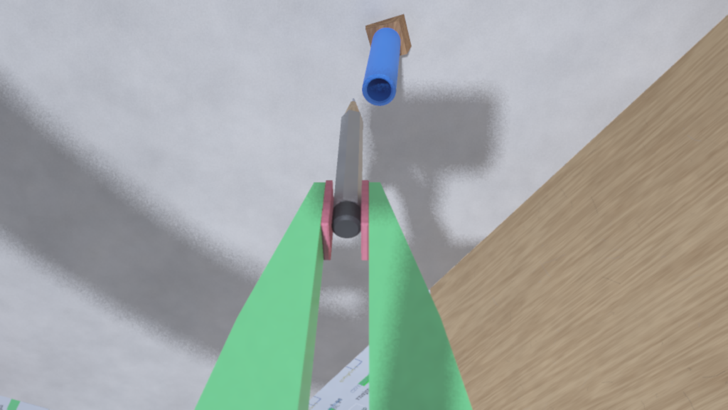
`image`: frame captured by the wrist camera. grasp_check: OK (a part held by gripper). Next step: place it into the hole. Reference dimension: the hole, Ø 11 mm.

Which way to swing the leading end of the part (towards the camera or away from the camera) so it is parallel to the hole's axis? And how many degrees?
Towards, 2°

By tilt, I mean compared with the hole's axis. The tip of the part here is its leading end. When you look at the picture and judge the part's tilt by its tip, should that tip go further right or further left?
The tip should go further right.

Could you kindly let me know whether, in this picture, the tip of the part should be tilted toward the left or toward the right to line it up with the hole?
The tip should be tilted toward the right.

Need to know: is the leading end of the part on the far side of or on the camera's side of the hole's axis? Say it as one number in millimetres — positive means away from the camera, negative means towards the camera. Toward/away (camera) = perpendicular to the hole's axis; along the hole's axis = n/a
6

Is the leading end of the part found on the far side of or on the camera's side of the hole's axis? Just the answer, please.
Far side

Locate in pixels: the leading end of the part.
(353, 99)

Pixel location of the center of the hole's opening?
(378, 90)

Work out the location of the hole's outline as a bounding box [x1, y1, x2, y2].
[366, 78, 391, 101]

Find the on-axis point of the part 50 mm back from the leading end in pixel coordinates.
(350, 160)

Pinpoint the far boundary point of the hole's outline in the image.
(376, 101)

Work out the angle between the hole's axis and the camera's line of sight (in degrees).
26°

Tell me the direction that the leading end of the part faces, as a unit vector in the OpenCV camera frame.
[0.00, -0.62, 0.79]

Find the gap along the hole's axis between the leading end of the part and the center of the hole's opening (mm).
1 mm

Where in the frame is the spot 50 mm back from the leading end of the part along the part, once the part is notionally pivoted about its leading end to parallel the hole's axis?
(338, 161)

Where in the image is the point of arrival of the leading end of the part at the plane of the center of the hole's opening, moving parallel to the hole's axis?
(353, 97)
